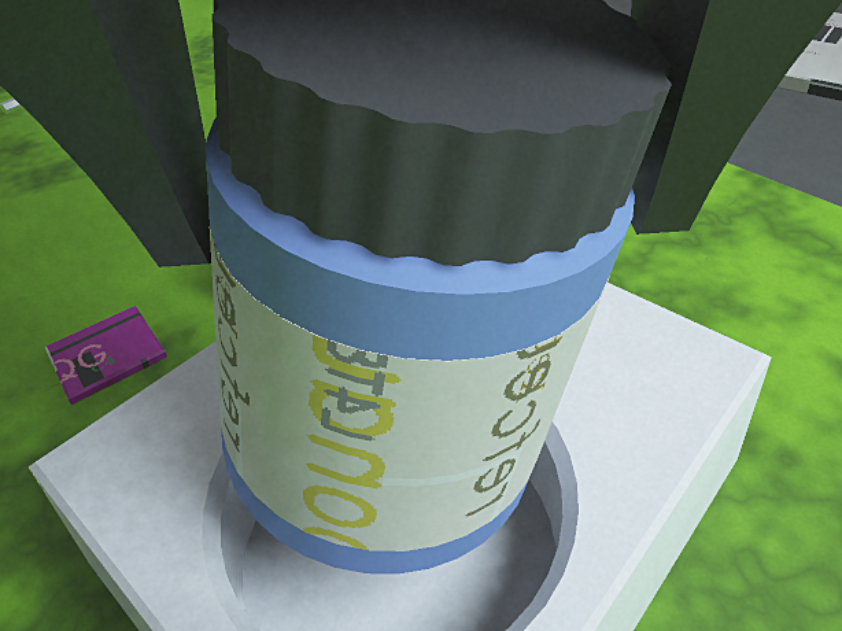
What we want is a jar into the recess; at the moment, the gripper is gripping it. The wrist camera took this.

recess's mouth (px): [390, 482]
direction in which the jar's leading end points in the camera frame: [-0.14, 0.79, 0.59]
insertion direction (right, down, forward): [0.05, 0.81, 0.58]
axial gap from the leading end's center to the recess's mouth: 5.1 mm
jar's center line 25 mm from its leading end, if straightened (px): [361, 297]
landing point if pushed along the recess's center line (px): [383, 450]
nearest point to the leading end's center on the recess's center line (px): [387, 459]
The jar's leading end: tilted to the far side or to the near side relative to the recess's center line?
far side
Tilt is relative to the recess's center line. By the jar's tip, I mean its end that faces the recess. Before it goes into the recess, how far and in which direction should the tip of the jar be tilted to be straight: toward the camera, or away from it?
3° toward the camera
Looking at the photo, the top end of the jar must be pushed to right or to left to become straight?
left
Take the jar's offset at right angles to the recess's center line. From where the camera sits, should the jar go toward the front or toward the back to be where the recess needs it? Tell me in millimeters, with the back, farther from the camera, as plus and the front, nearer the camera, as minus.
-5.4 mm
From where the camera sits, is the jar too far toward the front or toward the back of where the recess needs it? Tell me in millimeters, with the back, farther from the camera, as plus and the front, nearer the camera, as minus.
+5.4 mm
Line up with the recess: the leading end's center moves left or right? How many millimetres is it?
0.4 mm right
